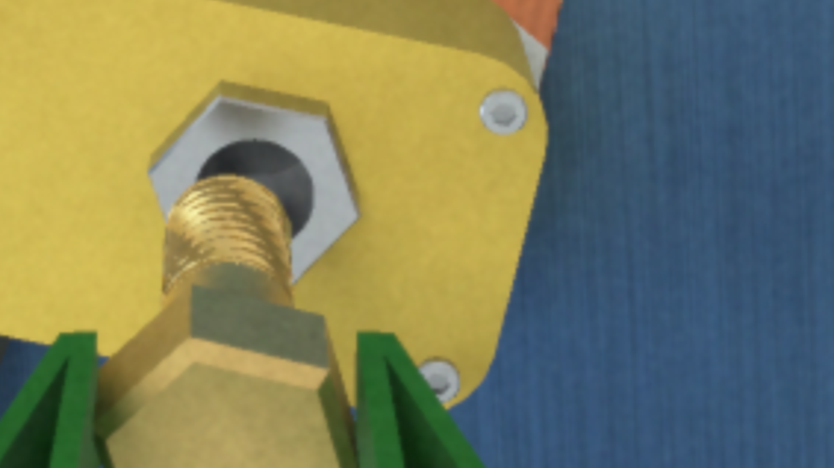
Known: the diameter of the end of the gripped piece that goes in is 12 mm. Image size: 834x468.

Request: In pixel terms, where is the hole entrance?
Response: [254, 195]
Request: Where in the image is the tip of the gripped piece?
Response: [227, 229]
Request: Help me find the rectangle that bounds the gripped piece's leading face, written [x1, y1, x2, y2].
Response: [166, 174, 287, 283]
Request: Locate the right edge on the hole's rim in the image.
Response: [314, 202]
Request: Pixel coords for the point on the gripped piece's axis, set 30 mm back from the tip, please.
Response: [227, 400]
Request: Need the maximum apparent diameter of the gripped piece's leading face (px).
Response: 121 px
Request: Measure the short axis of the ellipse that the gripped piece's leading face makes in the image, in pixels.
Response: 110 px
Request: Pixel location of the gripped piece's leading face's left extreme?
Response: [166, 224]
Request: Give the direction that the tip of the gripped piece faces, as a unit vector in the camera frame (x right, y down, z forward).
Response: [0.00, -0.28, 0.96]
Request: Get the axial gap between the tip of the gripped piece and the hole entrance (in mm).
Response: 19.9 mm
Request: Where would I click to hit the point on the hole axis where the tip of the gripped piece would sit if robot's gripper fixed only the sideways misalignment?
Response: [246, 278]
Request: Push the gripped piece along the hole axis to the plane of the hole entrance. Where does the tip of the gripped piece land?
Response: [236, 151]
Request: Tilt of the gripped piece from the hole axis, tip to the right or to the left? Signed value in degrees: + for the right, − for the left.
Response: -3
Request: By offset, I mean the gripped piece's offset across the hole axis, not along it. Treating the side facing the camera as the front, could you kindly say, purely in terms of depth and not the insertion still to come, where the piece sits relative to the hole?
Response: In front of it
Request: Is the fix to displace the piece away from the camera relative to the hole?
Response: Yes
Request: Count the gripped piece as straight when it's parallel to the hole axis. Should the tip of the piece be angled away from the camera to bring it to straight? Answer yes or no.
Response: yes
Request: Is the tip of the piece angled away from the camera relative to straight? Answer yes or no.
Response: no
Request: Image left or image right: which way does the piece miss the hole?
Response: Image left
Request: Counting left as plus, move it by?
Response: -2.3 mm
